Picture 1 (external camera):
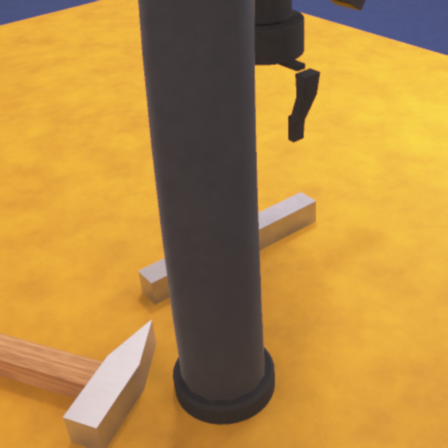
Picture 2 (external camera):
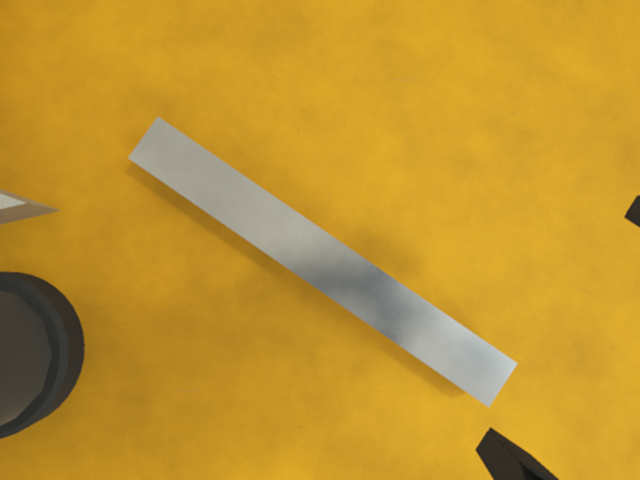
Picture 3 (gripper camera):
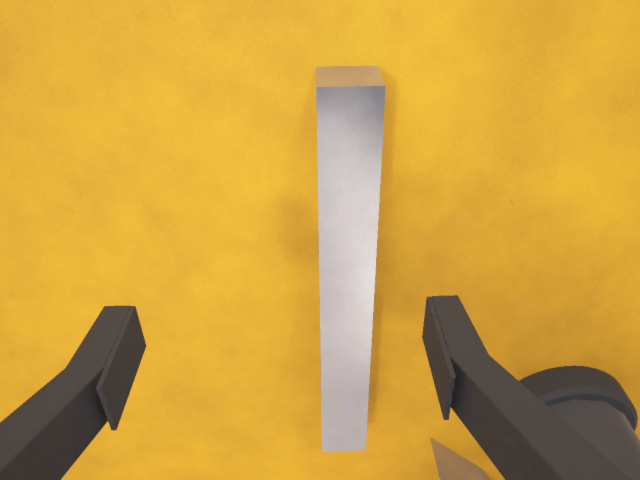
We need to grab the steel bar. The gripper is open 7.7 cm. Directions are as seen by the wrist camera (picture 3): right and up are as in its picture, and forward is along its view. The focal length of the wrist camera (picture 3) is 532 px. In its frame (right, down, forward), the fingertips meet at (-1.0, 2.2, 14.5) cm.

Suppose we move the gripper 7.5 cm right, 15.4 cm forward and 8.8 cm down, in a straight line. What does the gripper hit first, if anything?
Nothing
